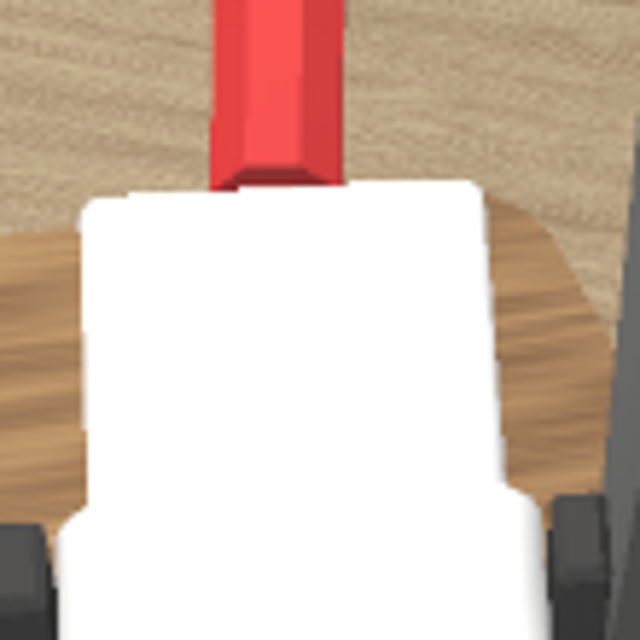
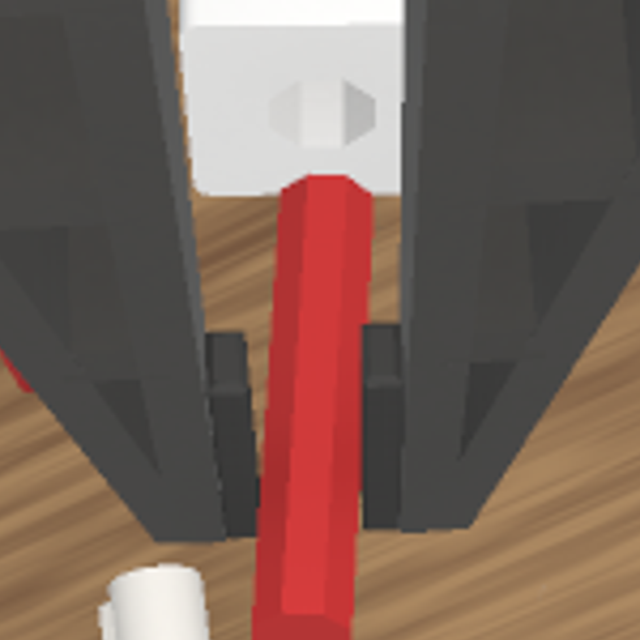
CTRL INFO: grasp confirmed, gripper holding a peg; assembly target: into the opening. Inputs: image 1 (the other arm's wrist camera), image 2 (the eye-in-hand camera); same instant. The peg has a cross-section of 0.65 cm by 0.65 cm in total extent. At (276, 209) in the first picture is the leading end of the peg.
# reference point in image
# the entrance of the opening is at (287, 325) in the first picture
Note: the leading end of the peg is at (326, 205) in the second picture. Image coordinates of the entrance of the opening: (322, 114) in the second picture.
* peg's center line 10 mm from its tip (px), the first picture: (279, 40)
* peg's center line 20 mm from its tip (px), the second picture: (312, 458)
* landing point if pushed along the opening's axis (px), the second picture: (325, 116)
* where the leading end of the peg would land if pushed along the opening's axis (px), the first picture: (282, 328)
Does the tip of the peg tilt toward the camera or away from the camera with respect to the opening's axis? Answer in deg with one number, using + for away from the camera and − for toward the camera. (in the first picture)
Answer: +3.0
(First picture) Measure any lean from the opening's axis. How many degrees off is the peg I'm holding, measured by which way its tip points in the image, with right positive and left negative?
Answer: -3.3°
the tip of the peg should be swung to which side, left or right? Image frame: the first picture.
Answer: right
